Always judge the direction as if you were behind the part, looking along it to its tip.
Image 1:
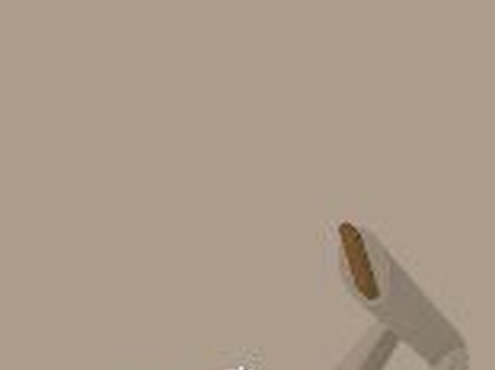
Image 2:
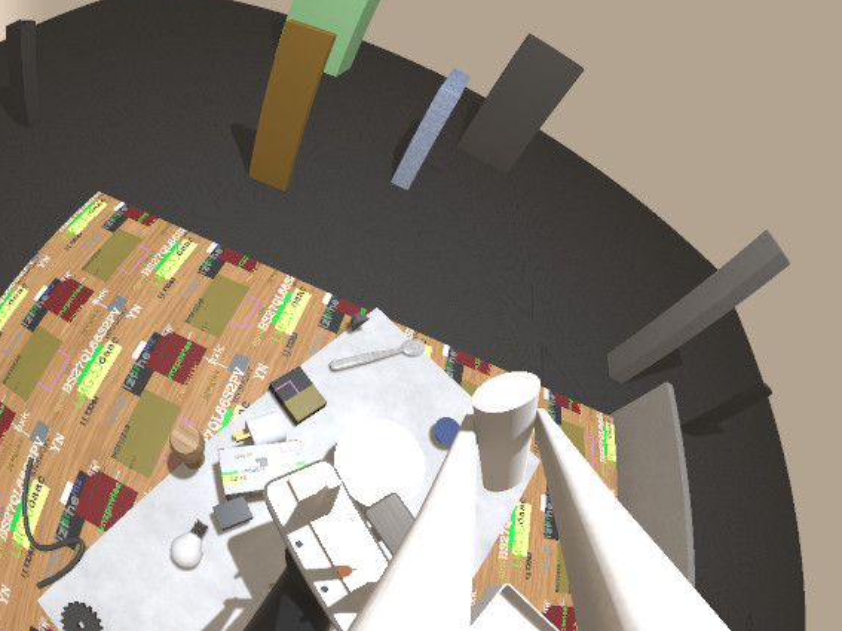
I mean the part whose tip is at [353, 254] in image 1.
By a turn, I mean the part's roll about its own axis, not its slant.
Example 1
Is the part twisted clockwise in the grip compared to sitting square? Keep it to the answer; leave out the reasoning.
No
